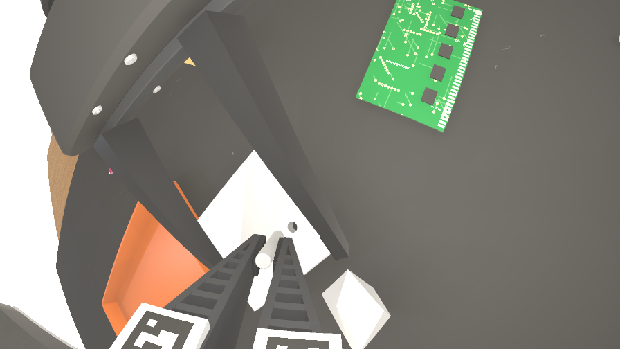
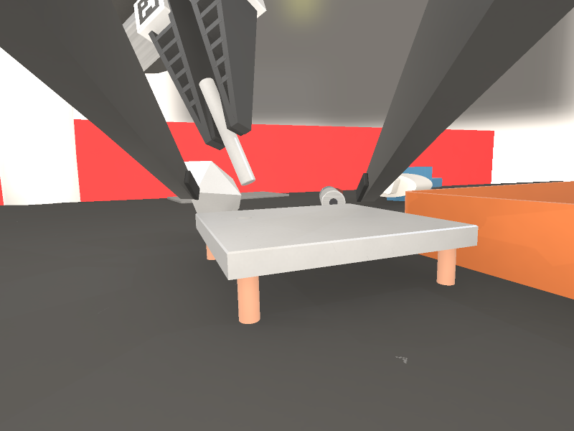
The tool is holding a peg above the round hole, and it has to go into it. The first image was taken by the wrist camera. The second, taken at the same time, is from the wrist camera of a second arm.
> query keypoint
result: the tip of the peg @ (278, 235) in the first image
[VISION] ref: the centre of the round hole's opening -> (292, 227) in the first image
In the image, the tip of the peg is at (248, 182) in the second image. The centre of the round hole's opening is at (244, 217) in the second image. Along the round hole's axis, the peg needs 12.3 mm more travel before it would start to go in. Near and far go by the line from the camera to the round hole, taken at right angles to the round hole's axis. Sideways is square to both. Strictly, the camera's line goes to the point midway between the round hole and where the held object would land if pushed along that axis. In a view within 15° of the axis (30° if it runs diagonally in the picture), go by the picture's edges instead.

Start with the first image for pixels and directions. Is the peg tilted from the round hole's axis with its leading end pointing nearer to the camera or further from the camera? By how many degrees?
Further, 23°
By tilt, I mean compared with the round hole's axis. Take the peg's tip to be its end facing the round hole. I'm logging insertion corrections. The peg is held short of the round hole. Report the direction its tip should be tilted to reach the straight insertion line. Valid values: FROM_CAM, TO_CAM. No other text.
TO_CAM
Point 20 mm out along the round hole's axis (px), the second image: (241, 161)
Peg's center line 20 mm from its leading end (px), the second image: (227, 132)
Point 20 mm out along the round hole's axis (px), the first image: (271, 233)
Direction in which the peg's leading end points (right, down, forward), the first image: [0.01, 0.01, 1.00]
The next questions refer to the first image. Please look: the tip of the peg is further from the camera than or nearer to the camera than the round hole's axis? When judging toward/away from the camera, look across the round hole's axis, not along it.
Further
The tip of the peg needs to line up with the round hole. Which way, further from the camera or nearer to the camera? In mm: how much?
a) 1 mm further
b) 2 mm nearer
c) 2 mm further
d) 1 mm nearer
b
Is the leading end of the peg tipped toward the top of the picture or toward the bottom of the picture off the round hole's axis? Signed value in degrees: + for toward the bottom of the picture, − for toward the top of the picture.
-9
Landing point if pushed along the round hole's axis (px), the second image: (250, 217)
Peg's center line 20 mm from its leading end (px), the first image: (271, 246)
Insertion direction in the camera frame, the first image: [0.42, 0.04, 0.91]
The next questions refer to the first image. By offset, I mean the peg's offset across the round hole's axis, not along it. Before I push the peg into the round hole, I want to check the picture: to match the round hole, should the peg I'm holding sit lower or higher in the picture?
higher
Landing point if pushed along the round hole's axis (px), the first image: (290, 231)
